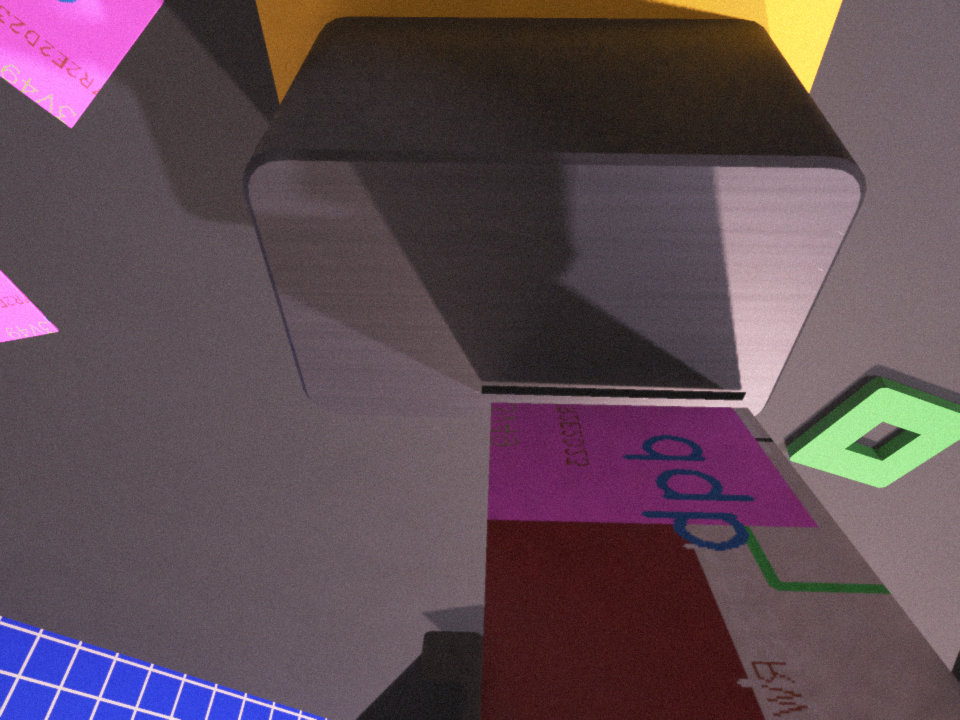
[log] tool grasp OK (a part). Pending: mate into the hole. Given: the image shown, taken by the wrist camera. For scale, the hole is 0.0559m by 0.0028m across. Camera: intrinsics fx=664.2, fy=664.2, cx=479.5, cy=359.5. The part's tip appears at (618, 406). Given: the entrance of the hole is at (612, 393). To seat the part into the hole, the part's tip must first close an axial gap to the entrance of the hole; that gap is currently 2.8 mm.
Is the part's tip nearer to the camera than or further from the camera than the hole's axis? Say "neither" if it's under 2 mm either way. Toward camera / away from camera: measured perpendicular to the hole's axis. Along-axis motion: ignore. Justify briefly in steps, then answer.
Tip at (618, 406), hole at (612, 393)
Gap along the axis ≈ 2.8 mm
Pushed straight in, it lands at (617, 396)
Its miss has a component of 4.0 px further from the camera
Scale that way ≈ 3.03 px/mm
Offset = 4.0 / 3.03 = 1.3 mm
=> neither
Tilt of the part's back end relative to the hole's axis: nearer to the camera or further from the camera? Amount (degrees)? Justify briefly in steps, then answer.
If it were straight, the part would be seen about 51° from end-on
It's seen about 28° from end-on
Its back end leans 51 - 28 = 23° nearer to the camera, so its tip points further from the camera
=> nearer, 23 degrees
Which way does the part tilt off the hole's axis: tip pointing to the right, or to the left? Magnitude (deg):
left, 6 degrees
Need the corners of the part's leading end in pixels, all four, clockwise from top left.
(497, 402), (740, 407), (740, 410), (497, 405)
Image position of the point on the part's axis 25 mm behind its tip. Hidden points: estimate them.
(641, 469)
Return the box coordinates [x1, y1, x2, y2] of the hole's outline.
[481, 385, 746, 400]
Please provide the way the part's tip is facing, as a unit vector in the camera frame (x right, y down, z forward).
[0.03, -0.38, 0.92]
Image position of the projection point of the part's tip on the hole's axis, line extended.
(613, 403)
